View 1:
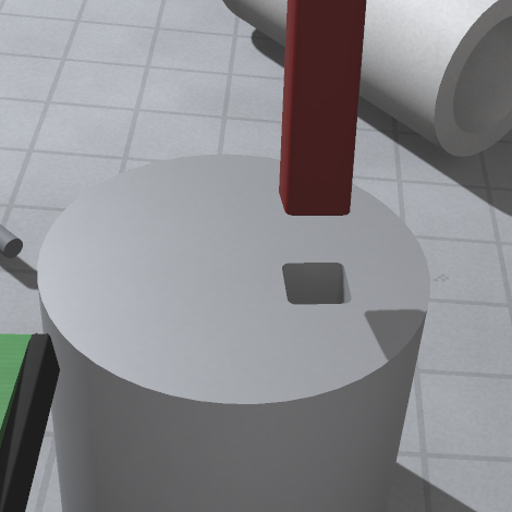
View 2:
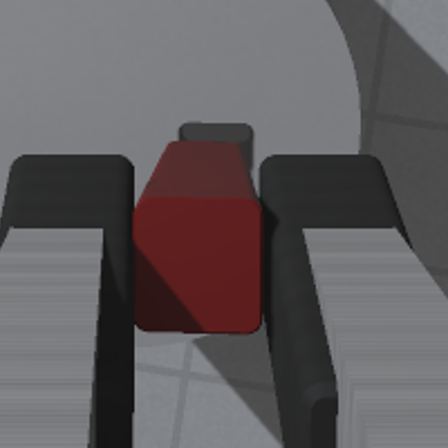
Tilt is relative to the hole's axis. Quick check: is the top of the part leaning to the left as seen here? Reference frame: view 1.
Yes.
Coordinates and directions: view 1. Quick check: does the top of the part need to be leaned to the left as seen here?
No.
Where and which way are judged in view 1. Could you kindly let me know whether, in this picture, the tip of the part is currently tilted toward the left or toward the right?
The tip is tilted toward the right.
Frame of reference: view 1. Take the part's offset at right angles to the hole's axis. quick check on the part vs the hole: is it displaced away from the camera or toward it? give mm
away from the camera, 1.1 mm
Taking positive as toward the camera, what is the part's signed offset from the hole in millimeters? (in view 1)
-1.1 mm
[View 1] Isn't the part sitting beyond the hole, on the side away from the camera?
Yes
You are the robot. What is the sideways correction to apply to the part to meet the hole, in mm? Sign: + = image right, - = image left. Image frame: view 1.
+1.3 mm
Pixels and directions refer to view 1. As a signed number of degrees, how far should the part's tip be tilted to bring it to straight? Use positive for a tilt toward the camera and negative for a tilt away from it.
-12.9°
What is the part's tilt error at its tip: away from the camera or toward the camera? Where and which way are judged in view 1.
The tip is off by 12.9° toward the camera.
